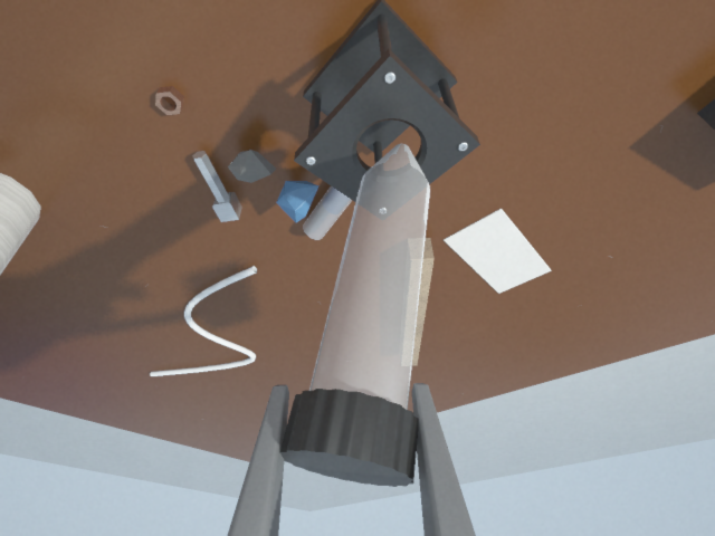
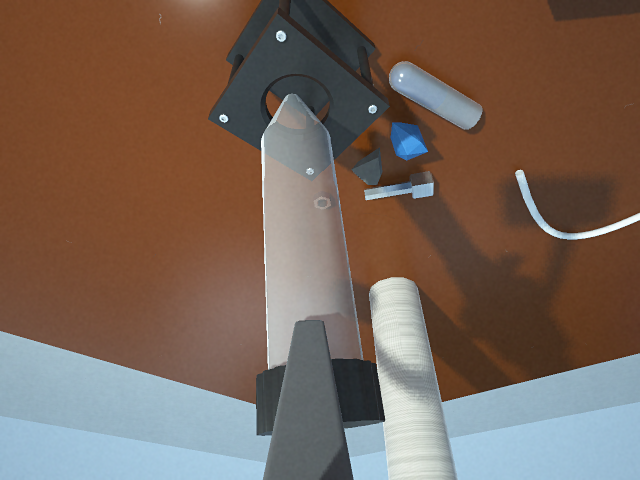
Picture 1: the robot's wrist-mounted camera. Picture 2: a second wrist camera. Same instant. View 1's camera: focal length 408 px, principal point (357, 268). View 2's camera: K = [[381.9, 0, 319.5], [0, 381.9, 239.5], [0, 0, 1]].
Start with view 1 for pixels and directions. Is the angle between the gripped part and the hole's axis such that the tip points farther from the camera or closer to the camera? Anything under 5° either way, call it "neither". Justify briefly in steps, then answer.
If it were straight, the gripped part would be seen about 35° from end-on
It's seen about 38° from end-on
Its tail end leans 38 - 35 = 3° farther from the camera, so its tip points closer to the camera
Final answer: neither
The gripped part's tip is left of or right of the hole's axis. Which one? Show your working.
Tip at (401, 150), hole at (389, 152)
Gap along the axis ≈ 0.9 mm
Pushed straight in, it lands at (401, 149)
Its miss has a component of 12.6 px right
Scale that way ≈ 2.26 px/mm
Offset = 12.6 / 2.26 = 5.6 mm
Final answer: right
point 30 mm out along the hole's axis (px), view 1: (394, 196)
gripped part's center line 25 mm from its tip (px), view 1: (394, 189)
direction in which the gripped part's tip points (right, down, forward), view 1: [0.17, -0.80, 0.57]
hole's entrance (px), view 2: (297, 109)
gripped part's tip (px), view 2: (292, 100)
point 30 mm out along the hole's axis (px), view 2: (295, 150)
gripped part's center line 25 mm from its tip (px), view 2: (296, 142)
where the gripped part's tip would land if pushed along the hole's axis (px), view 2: (292, 99)
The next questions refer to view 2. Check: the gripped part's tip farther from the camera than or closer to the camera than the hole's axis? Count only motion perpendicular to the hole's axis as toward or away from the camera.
closer
